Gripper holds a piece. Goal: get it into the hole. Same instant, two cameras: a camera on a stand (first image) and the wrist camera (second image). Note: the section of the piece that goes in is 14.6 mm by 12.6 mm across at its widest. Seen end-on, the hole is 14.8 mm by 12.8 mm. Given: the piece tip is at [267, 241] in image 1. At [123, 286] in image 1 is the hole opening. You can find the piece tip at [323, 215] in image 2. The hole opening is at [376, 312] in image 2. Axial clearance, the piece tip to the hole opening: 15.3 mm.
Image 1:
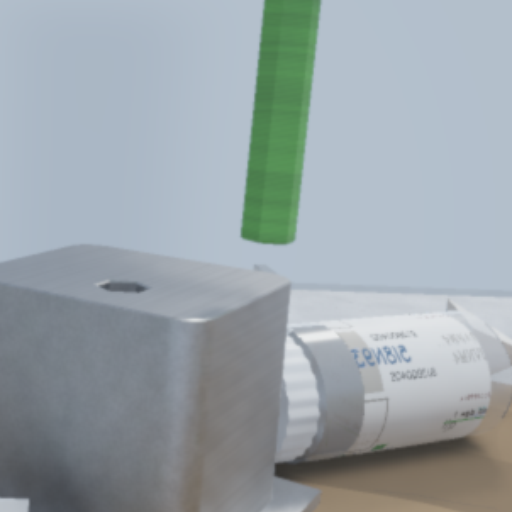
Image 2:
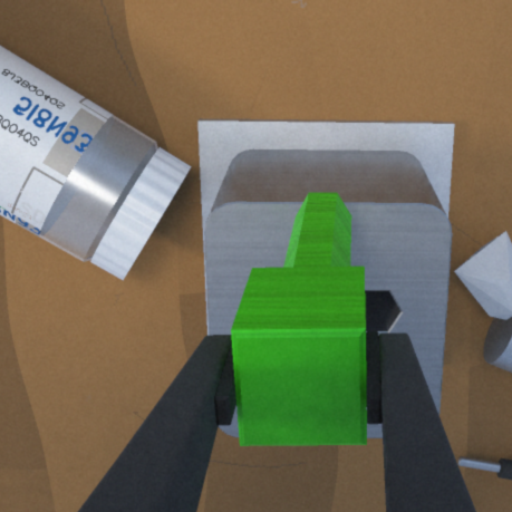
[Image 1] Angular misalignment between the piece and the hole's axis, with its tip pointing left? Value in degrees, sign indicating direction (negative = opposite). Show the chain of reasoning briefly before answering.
Tip at [267, 241]
50 mm back along its center line: [287, 50]
If it were straight, that would be at [283, 49]
The difference has a component of 4.1 px right
At about 3.99 px/mm, that's 4.1 / 3.99 = 1.0 mm
Its tail end leans asin(1.0 / 50) = 1° that way, so its tip points left
So: 1
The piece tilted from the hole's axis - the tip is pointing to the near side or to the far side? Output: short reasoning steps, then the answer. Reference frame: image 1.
If it were straight, the piece would be seen about 81° from end-on
It's seen about 83° from end-on
Its tail end leans 83 - 81 = 2° to the far side, so its tip points to the near side
So: near side
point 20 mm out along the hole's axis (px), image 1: [127, 214]
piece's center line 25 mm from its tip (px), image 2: [319, 245]
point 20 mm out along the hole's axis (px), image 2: [380, 341]
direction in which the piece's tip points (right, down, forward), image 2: [0.02, -0.37, 0.93]
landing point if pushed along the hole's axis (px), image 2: [323, 199]
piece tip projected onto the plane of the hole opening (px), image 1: [262, 297]
